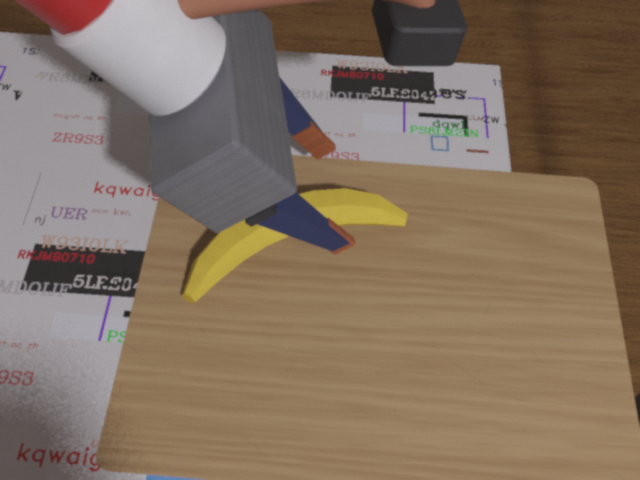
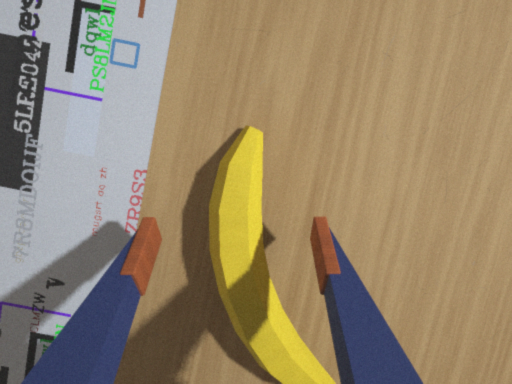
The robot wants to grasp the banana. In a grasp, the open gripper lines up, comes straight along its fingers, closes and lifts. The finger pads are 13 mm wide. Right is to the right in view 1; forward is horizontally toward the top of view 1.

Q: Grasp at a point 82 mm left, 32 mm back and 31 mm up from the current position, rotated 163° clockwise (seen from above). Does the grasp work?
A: No.
